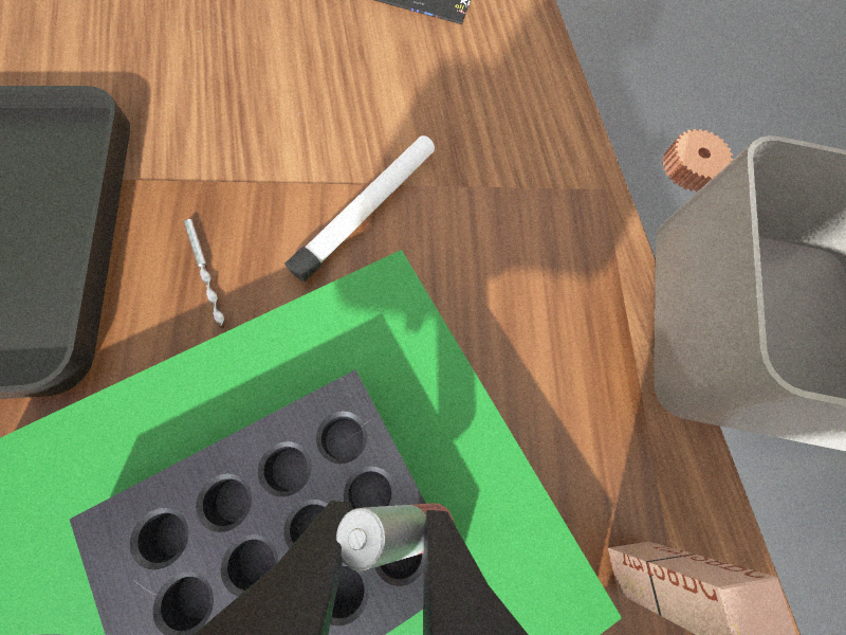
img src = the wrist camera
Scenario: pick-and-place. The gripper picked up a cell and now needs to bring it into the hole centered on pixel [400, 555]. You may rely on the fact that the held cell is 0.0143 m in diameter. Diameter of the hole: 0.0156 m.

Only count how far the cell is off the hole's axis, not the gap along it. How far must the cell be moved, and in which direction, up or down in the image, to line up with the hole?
9.9 mm down
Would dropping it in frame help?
Yes
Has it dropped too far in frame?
No
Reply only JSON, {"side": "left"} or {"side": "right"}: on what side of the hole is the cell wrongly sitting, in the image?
{"side": "right"}
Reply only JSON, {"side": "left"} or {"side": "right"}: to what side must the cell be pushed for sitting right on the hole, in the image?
{"side": "left"}
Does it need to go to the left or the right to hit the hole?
left
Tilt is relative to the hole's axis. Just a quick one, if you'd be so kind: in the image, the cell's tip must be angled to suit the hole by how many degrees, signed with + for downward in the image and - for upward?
-2°
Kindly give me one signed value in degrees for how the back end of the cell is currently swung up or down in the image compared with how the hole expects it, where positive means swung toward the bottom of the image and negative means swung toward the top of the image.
-2°
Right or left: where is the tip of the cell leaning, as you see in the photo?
right
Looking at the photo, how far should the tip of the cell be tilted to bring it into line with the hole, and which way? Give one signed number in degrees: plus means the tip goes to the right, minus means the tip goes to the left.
-28°
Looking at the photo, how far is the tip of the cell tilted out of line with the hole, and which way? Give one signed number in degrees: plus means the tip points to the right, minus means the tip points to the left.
28°
